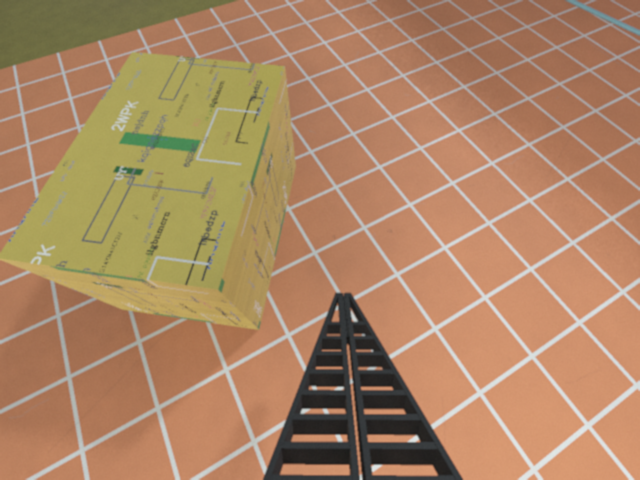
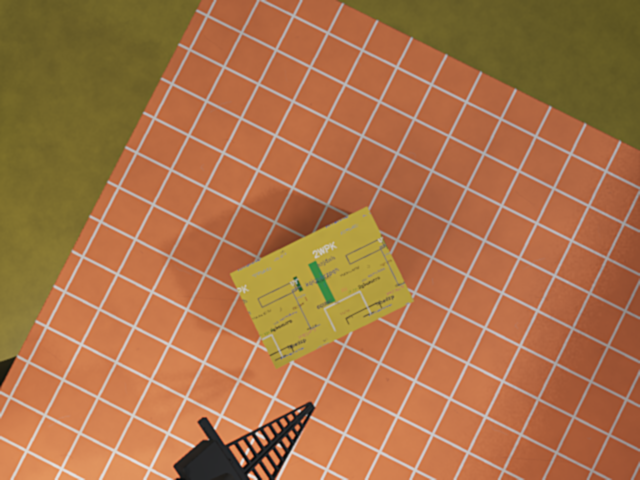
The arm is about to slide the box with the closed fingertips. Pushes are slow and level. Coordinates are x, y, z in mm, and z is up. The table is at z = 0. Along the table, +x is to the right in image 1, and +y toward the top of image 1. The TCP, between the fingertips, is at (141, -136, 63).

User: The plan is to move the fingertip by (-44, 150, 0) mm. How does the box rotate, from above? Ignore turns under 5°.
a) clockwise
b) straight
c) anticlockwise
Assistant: c

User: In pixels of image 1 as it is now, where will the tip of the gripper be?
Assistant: (268, 75)

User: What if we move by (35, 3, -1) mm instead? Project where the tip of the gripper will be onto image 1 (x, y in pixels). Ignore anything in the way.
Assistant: (418, 291)
